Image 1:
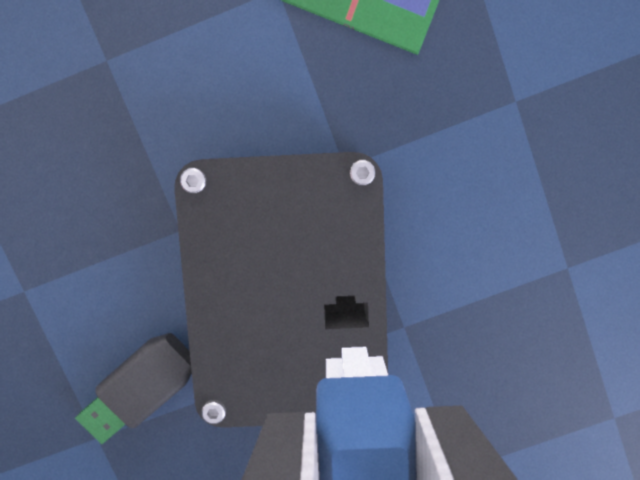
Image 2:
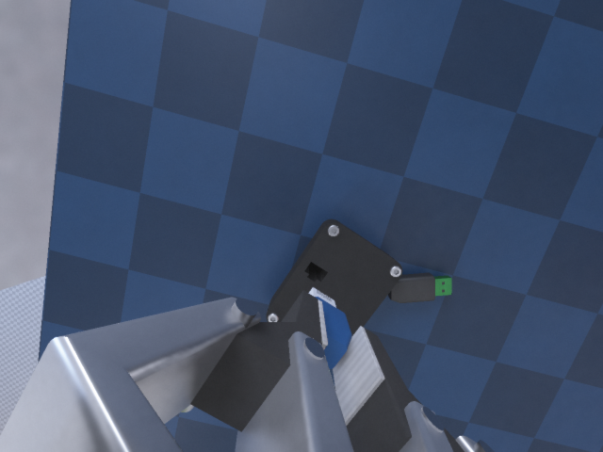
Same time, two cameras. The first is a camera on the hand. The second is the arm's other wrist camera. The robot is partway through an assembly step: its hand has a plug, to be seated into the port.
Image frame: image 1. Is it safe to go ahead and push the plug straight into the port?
Yes. It's lined up and straight, so slide it straight in.

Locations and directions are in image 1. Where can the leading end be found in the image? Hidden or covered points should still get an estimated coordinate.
(354, 372)

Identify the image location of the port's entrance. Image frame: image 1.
(346, 316)

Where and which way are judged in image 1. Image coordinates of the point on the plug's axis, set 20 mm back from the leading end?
(362, 425)

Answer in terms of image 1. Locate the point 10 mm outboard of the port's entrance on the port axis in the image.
(348, 328)

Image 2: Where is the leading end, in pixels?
(319, 299)

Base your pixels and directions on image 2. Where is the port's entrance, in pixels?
(316, 271)

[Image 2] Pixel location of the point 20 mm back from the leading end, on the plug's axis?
(322, 324)

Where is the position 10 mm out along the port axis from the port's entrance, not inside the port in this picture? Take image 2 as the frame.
(316, 278)

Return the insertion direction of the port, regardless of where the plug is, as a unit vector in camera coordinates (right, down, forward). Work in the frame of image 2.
[0.00, -0.16, 0.99]

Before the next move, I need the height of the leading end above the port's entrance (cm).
3.54

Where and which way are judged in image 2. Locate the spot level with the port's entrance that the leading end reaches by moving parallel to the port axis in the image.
(316, 271)

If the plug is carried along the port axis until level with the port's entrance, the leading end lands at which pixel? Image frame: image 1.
(346, 316)
